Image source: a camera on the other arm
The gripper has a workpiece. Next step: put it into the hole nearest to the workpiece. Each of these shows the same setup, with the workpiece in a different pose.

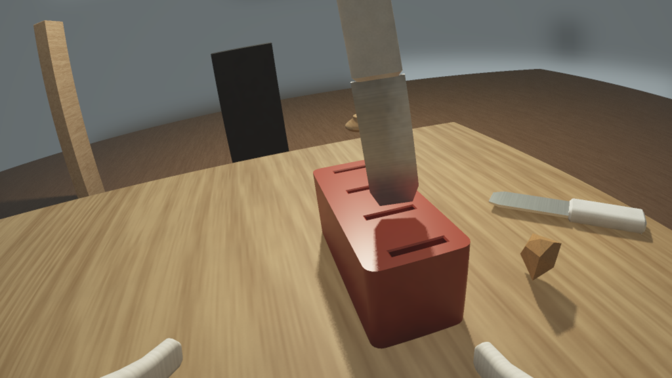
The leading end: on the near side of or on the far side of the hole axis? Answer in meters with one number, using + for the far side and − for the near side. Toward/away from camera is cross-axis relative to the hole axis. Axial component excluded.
-0.0010
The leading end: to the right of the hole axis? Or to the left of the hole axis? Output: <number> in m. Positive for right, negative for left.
0.0030
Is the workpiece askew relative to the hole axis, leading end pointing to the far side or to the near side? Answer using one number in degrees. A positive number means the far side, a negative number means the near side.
1.5
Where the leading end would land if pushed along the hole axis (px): [396, 212]
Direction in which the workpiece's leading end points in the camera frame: [0.19, 0.89, 0.42]

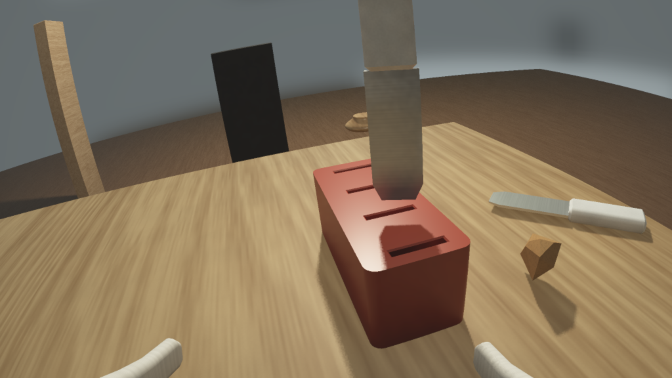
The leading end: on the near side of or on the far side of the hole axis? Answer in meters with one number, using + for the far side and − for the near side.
-0.0036
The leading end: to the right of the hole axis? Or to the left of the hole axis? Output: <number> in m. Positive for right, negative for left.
0.0042
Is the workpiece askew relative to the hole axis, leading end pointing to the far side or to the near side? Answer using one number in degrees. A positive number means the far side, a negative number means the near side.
0.6
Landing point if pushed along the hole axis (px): [399, 215]
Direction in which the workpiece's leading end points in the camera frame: [0.11, 0.90, 0.41]
